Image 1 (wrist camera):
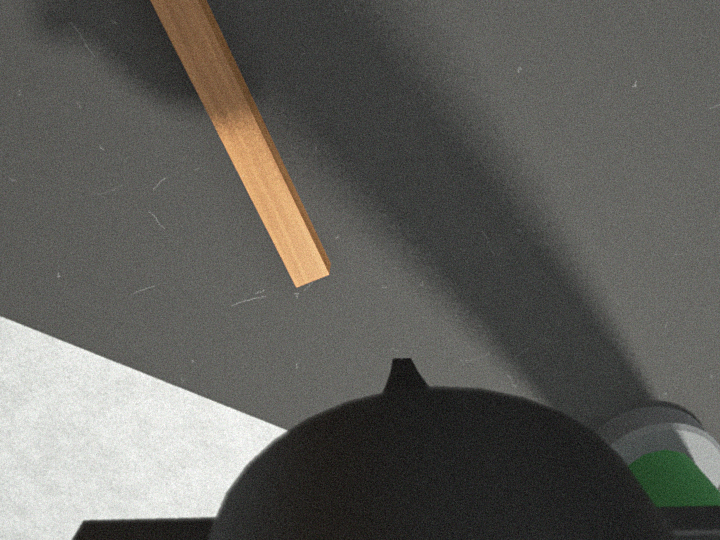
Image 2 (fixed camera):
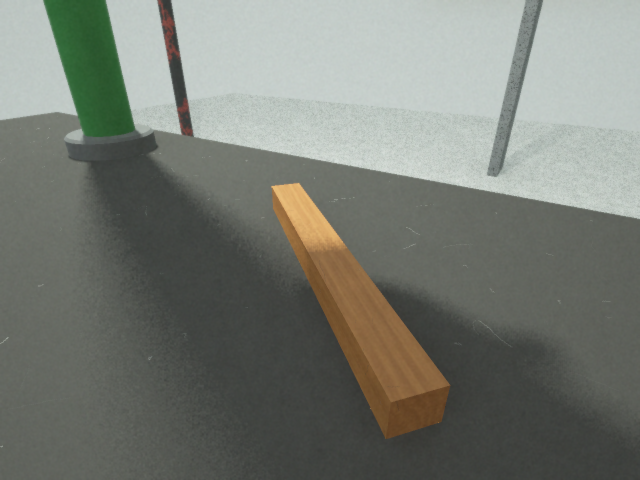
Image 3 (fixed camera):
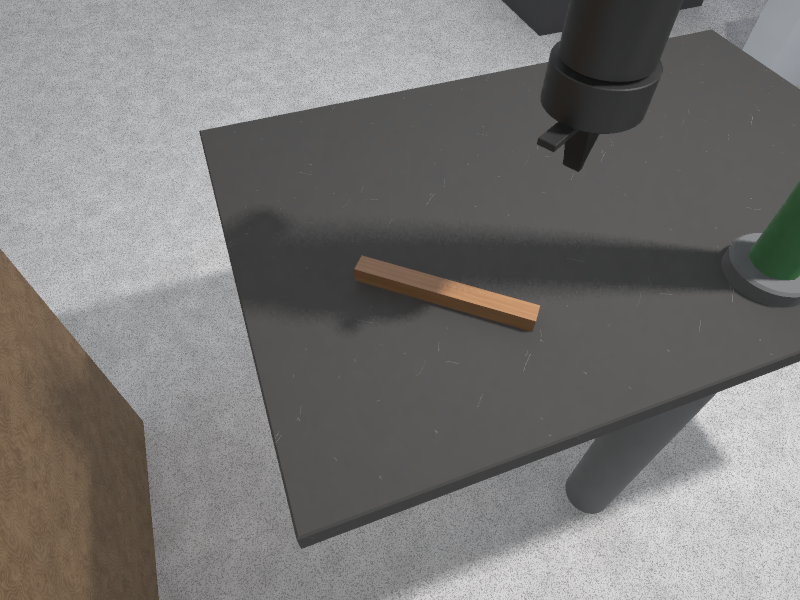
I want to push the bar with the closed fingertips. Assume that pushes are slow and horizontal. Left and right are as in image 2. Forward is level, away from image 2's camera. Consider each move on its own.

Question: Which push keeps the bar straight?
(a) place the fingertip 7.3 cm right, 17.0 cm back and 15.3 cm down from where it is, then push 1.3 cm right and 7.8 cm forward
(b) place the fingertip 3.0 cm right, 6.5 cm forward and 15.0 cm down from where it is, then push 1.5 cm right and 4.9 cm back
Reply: (b)

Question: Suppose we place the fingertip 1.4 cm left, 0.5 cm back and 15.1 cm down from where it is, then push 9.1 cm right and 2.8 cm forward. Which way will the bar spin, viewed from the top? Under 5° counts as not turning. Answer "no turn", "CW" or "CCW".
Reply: CW

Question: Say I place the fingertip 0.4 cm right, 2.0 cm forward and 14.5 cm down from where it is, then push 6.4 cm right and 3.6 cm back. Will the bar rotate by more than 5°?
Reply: Yes.

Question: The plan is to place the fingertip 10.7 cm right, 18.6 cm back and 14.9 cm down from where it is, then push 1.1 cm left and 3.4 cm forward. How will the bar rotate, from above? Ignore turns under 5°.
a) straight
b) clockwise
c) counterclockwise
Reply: a
